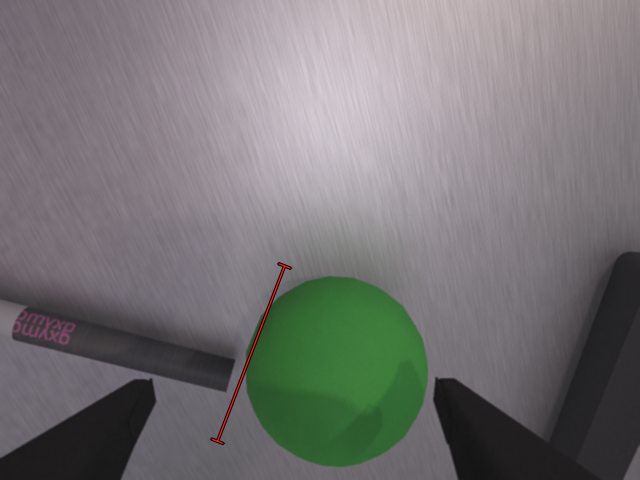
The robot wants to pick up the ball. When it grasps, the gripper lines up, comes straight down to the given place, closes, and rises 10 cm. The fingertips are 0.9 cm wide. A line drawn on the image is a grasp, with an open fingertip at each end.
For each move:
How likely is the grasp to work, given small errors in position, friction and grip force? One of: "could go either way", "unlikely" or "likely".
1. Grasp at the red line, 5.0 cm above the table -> unlikely
